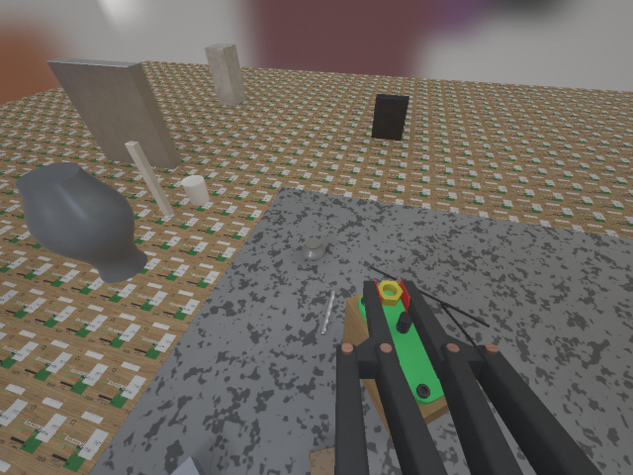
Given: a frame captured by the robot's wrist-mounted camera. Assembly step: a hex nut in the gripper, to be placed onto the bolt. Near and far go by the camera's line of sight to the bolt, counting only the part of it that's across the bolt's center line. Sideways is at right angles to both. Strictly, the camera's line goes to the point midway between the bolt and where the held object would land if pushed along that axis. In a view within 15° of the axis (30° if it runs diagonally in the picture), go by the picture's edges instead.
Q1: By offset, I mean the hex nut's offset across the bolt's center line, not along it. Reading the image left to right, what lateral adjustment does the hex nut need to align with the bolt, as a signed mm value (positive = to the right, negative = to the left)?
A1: +13 mm
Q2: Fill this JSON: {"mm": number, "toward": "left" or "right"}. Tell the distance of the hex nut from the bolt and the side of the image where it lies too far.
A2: {"mm": 13, "toward": "left"}
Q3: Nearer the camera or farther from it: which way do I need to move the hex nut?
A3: Nearer the camera.
